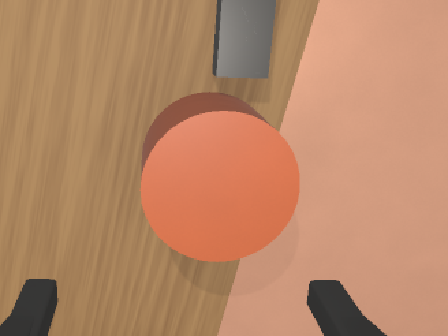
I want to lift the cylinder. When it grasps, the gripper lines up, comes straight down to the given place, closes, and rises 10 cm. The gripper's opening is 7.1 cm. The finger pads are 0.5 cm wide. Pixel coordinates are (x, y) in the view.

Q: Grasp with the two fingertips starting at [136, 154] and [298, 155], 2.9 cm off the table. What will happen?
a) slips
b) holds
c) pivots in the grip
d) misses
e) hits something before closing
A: b
